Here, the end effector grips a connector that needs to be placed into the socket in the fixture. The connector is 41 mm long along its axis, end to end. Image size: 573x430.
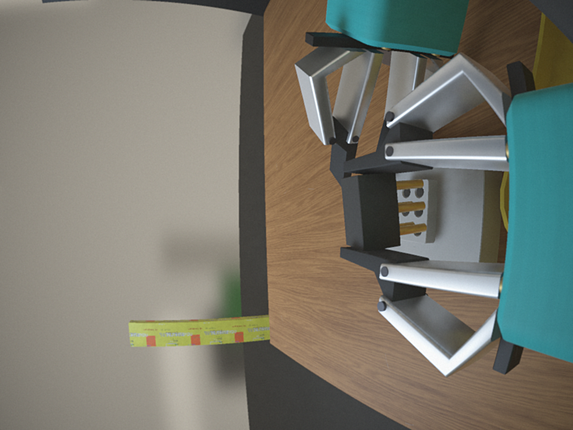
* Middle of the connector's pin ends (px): (417, 205)
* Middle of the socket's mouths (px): (411, 210)
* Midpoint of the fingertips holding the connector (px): (358, 210)
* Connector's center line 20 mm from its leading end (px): (386, 208)
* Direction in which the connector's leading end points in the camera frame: [0.98, -0.11, 0.14]
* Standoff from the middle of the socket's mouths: 15.2 mm
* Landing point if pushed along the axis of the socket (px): (434, 206)
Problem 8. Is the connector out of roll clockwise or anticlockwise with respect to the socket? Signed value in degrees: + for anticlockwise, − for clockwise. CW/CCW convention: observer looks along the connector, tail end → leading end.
1
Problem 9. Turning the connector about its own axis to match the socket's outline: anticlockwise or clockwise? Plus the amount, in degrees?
1° clockwise
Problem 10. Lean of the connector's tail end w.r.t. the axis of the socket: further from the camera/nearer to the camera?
Further
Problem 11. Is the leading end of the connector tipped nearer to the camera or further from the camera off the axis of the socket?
Nearer
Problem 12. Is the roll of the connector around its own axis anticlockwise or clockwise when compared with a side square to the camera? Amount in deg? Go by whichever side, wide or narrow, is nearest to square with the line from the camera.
5° clockwise
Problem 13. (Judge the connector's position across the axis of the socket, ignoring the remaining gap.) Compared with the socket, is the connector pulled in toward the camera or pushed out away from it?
Pulled in
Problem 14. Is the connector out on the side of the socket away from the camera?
No
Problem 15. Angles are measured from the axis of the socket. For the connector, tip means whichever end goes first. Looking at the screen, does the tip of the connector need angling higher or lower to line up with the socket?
Lower
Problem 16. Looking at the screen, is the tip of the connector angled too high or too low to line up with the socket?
Too high
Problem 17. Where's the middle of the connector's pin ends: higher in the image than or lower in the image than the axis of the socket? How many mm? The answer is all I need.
3.4 mm higher
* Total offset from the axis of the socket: 19.0 mm
